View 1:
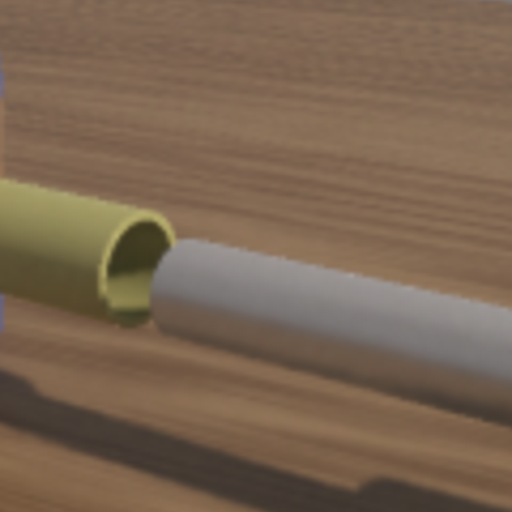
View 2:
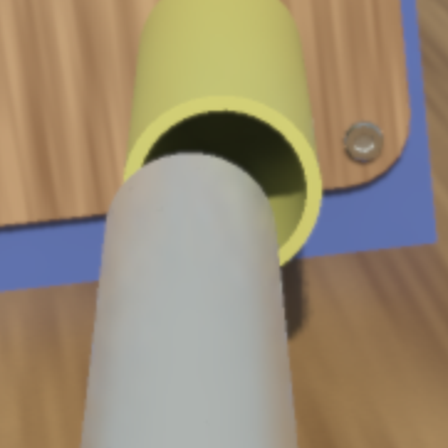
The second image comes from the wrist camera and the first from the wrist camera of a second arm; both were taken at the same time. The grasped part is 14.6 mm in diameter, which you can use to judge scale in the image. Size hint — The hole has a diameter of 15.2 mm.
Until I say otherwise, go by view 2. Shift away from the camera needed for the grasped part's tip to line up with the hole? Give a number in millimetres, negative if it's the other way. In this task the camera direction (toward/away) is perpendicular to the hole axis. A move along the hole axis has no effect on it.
-0.5
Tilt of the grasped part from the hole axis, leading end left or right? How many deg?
left, 0.4°
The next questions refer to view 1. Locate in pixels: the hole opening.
[139, 269]
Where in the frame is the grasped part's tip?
[182, 288]
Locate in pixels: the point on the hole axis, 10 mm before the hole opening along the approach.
[192, 282]
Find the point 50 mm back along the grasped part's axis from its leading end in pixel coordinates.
[495, 365]
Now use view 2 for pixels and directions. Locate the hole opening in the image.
[222, 191]
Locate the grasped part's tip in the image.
[190, 235]
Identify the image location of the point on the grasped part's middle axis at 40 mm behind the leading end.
[189, 425]
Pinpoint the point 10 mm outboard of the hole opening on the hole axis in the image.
[223, 227]
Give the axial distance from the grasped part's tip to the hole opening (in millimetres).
10.5 mm
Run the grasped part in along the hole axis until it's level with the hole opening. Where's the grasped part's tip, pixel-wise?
[191, 196]
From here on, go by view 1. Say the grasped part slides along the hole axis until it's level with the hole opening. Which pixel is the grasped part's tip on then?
[126, 274]
